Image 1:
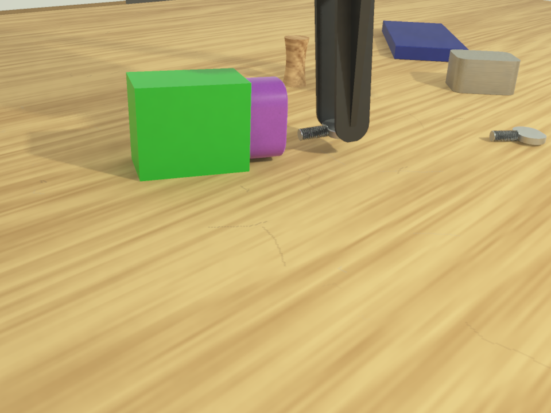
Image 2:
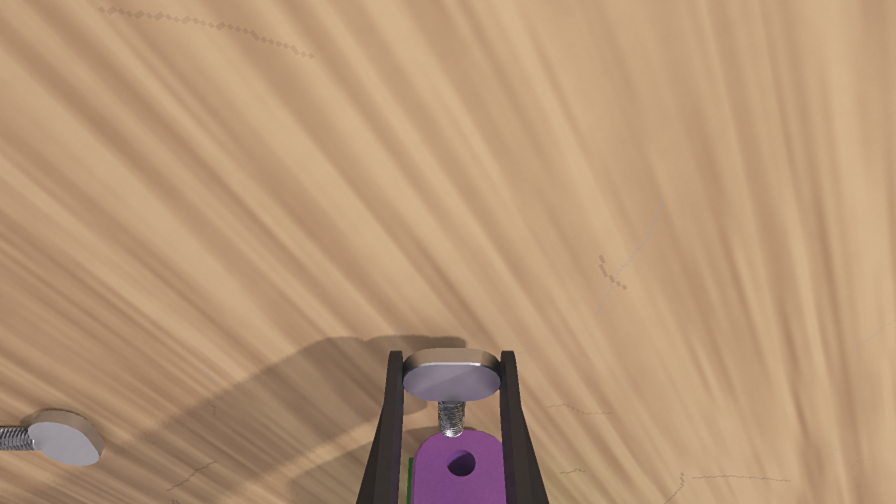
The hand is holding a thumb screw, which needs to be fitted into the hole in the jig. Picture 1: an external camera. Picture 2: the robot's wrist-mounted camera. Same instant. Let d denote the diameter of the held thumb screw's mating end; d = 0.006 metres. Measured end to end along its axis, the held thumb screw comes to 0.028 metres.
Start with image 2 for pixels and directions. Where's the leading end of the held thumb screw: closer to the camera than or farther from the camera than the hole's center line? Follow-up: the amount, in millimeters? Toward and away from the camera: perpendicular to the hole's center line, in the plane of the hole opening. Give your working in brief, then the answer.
Image 2: leading end at [451, 426], hole at [461, 462]
Image 1: leading end at [299, 134], hole at [277, 133]
Let g be the gap along the axis, d the offset away from image 2's camera, and s the offset to the right in image 2
s ≈ -2.5 mm
In image 2 it looks 7.7 mm out along the axis: 0.49 g + 0.87 d + 0.02 s = 7.7
In image 1 it looks 10.2 mm out along the axis: 0.95 g - 0.1 d + 0.31 s = 10.2
Solving: g = 11.8 mm, d = 2.3 mm
Answer: farther, 2.3 mm
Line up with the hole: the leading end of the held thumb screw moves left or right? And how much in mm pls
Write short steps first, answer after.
Leading end at [451, 426], hole at [461, 462]
Gap along the axis ≈ 11.8 mm
Pushed straight in, it lands at [450, 453]
Its miss has a component of 10.6 px left
Scale that way ≈ 4.18 px/mm
Offset = 10.6 / 4.18 = 2.5 mm
Answer: right, 2.5 mm
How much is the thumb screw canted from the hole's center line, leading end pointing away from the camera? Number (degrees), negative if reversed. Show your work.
If it were straight, the thumb screw would be seen about 33° from end-on
It's seen about 28° from end-on
Its rear end leans 33 - 28 = 5° closer to the camera, so its leading end points farther from the camera
Answer: 5
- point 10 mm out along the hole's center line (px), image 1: [297, 132]
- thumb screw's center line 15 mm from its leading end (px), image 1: [328, 130]
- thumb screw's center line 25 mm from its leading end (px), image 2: [451, 363]
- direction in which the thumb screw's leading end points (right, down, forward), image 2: [0.00, 0.71, 0.71]
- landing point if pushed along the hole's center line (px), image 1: [275, 136]
